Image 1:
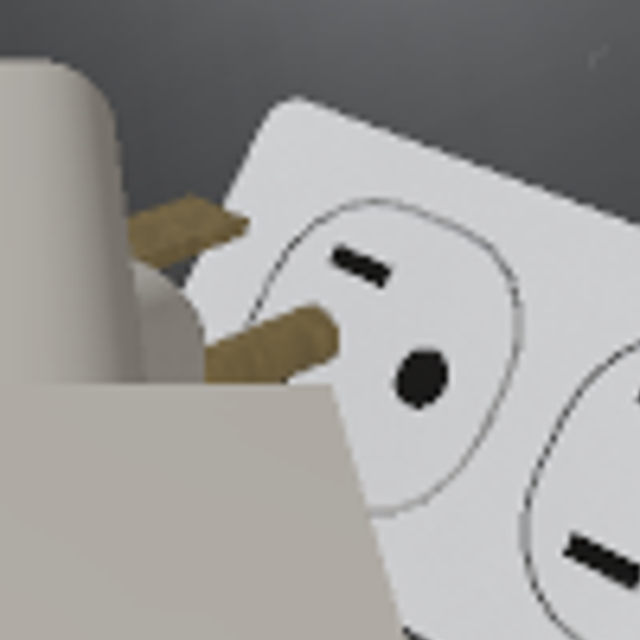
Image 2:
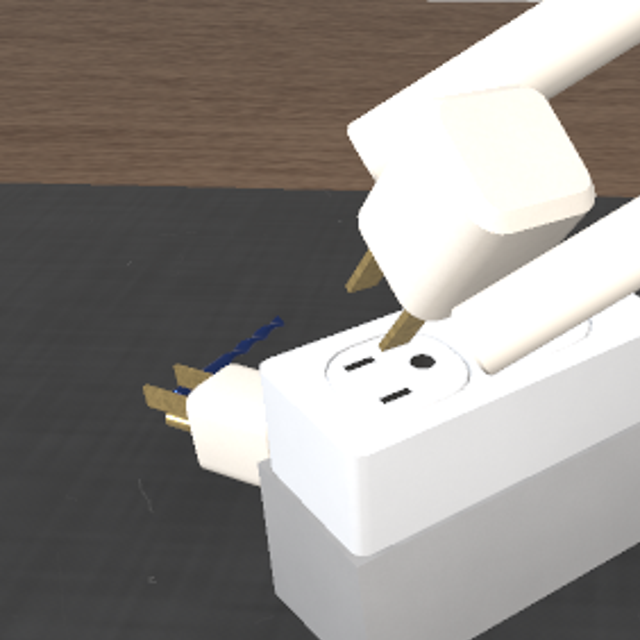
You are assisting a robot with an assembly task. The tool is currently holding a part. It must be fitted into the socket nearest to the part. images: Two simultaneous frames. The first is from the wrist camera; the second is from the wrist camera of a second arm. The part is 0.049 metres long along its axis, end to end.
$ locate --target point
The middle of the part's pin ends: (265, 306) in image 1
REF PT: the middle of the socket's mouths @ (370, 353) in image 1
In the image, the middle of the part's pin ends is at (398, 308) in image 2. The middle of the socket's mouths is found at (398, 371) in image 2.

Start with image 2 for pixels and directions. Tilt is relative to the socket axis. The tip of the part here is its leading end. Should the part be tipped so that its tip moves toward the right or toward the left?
Its tip should move toward the right.

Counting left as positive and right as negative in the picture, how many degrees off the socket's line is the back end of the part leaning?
-22°

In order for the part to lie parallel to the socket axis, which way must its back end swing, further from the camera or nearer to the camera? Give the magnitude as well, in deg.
26° further

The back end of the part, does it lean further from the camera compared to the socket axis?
no
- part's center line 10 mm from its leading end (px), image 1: (175, 342)
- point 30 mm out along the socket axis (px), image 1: (140, 246)
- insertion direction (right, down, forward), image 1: [0.68, 0.30, 0.67]
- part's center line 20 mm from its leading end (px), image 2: (440, 251)
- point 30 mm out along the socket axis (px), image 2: (397, 233)
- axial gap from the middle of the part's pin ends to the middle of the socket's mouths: 14 mm
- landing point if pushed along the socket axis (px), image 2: (399, 371)
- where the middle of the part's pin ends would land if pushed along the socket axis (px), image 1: (369, 354)
